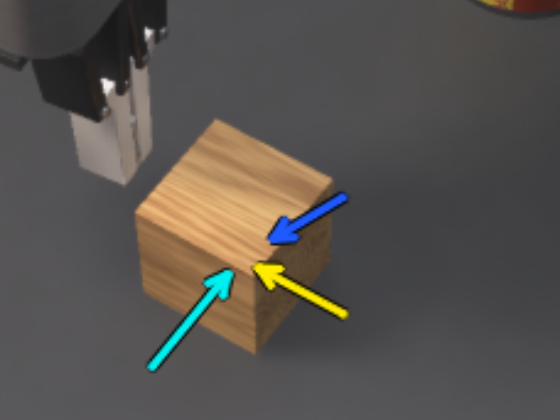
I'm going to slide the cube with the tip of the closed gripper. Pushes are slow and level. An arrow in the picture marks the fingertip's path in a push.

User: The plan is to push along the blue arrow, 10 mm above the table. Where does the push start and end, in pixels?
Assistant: From (343, 197) to (273, 239)

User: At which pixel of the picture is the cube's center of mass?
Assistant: (235, 237)

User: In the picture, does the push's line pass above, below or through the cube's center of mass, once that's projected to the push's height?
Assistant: Through it

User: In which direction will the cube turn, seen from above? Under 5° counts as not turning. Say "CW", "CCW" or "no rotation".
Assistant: no rotation
